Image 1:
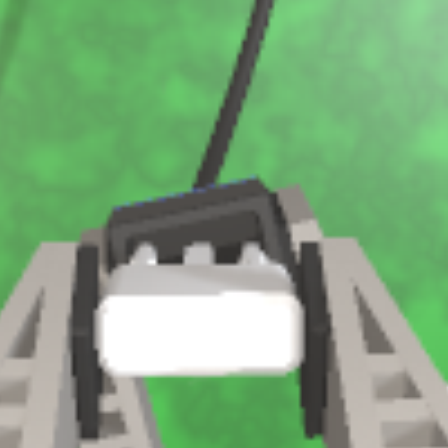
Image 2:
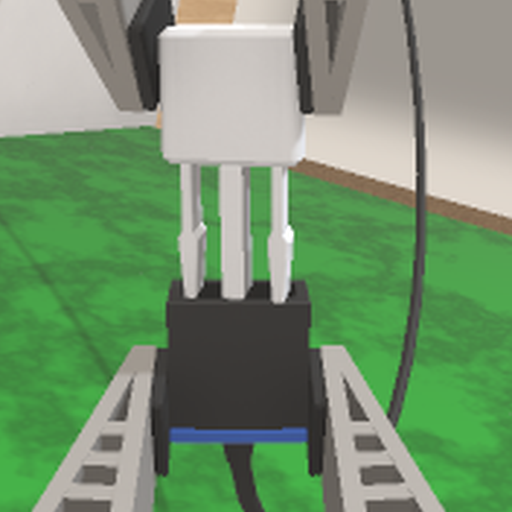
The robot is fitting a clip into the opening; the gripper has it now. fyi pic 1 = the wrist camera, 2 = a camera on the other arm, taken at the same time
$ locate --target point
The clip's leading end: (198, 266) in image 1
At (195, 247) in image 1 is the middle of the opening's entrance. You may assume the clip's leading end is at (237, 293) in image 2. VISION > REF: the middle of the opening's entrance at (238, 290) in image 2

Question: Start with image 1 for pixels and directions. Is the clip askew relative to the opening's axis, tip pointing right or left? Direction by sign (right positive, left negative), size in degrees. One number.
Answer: +0.7
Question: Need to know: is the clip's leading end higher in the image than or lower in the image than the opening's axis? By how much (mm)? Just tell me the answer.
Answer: lower, 3 mm
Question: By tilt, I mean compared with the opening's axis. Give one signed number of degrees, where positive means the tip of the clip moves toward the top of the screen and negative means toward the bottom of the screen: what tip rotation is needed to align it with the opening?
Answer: -2.1
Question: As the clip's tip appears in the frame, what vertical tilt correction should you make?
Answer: Tip tilted down
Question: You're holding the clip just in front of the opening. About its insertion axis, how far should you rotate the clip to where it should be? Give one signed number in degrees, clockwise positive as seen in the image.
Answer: -11.7°
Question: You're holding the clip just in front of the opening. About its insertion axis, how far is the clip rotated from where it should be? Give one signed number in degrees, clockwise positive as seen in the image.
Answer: +11.7°
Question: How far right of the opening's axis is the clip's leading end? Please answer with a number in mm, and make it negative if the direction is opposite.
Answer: 0
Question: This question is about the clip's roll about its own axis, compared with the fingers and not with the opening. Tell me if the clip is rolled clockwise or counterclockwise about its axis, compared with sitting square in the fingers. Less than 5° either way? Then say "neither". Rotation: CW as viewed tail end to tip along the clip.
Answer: neither
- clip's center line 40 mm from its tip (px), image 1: (199, 331)
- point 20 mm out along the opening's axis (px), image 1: (197, 268)
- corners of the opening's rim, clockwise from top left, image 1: (122, 236), (257, 207), (269, 257), (134, 286)
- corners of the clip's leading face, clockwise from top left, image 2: (194, 283), (289, 289), (283, 303), (184, 297)
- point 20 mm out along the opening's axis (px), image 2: (238, 172)
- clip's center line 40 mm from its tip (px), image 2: (232, 46)
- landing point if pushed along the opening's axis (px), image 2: (237, 295)
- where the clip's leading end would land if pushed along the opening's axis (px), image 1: (198, 265)
